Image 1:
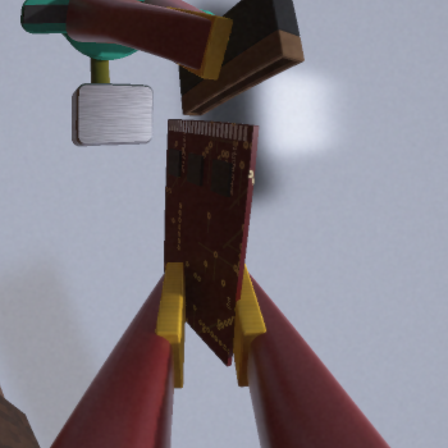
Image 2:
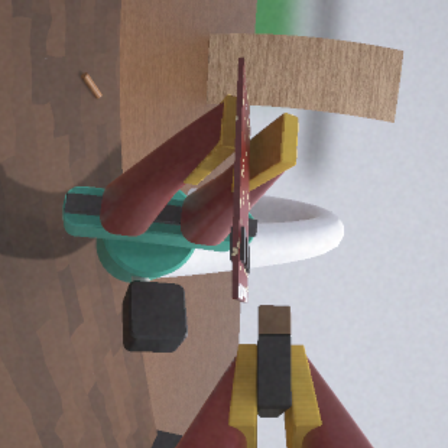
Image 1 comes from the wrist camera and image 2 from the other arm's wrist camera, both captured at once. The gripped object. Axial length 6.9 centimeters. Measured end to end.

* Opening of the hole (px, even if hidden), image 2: (271,333)
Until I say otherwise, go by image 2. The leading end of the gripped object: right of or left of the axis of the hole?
Left
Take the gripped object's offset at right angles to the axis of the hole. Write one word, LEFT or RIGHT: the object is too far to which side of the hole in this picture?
LEFT
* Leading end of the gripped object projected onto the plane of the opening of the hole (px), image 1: (201,90)
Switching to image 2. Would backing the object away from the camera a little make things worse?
No
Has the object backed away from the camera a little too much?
No
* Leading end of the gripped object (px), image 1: (204,120)
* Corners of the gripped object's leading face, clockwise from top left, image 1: (168,118), (172,118), (252,124), (258,125)
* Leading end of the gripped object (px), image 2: (241,301)
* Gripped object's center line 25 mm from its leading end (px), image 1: (199,204)
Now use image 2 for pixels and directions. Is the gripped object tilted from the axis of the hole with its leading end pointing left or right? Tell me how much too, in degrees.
0°
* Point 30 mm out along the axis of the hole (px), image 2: (271,244)
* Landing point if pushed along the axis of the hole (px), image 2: (240,331)
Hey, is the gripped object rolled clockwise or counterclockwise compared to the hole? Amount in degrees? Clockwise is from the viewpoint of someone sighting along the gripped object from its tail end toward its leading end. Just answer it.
1° clockwise
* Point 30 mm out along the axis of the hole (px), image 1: (242,190)
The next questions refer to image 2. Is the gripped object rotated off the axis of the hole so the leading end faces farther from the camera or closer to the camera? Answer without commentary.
Farther
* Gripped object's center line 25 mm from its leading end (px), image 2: (242,220)
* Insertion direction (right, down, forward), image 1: [-0.09, -0.98, -0.16]
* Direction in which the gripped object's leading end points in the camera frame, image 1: [0.06, -0.90, -0.43]
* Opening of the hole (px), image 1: (232,91)
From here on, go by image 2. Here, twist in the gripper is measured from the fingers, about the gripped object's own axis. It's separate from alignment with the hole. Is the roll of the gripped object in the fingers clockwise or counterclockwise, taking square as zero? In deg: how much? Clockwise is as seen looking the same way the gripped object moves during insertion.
28° clockwise
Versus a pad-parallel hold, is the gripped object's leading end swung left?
No
